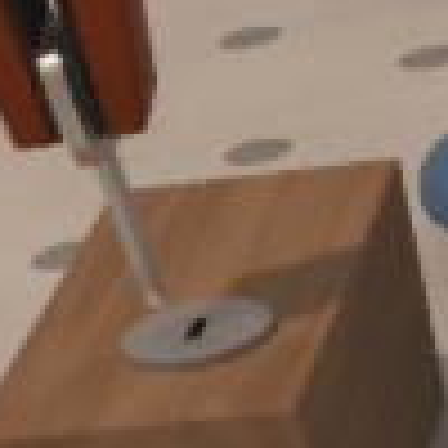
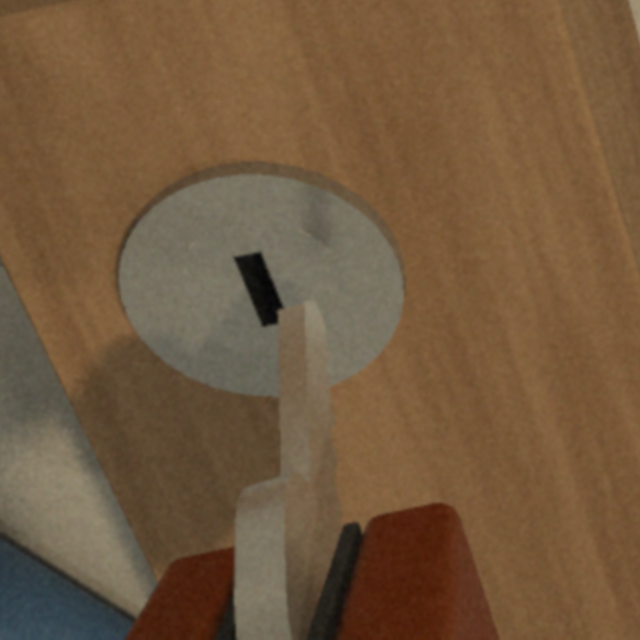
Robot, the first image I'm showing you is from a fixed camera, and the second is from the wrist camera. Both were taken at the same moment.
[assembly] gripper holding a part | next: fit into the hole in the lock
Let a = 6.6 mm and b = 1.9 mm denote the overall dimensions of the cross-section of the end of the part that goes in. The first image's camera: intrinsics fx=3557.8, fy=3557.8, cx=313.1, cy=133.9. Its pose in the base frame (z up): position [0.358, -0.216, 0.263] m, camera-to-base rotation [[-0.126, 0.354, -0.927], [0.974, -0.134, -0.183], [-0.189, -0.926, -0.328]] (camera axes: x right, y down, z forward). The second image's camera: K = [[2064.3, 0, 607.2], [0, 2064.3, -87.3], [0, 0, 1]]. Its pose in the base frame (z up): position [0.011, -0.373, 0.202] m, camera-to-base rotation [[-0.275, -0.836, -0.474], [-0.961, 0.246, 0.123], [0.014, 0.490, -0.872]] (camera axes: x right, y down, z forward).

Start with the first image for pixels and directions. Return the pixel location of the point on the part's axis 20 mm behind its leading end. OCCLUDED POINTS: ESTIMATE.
x=110, y=170
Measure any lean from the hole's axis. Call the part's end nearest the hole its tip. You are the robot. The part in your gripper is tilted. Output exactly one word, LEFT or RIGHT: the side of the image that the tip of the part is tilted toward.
RIGHT
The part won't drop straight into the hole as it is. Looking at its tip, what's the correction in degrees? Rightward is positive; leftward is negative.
-7°
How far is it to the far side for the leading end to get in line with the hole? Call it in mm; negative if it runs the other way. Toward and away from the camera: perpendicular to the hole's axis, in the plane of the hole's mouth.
-1
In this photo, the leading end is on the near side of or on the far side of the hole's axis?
Far side
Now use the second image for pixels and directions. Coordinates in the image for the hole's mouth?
x=261, y=289
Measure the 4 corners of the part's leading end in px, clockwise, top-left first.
x=288, y=307, x=314, y=299, x=323, y=319, x=298, y=328
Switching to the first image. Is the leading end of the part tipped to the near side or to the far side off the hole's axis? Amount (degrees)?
3 deg to the near side
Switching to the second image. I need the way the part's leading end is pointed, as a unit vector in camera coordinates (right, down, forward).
[-0.15, -0.47, 0.87]
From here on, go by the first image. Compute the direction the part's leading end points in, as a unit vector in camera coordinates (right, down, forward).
[0.32, 0.90, 0.28]
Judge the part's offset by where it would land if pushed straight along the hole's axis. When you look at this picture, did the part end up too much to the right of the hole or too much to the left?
left
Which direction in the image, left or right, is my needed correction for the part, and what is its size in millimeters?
Right, 4 mm
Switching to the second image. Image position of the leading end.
x=306, y=313
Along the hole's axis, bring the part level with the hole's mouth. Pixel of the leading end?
x=313, y=273
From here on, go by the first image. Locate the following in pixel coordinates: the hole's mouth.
x=196, y=329
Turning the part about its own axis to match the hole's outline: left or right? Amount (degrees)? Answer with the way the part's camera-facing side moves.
2 deg left
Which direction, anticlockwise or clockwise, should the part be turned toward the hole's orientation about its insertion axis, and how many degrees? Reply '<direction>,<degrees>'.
clockwise,2
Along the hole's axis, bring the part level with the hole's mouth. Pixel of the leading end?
x=166, y=334
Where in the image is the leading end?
x=160, y=304
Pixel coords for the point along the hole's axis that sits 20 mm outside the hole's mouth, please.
x=166, y=193
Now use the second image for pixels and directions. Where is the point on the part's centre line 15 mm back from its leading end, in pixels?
x=311, y=460
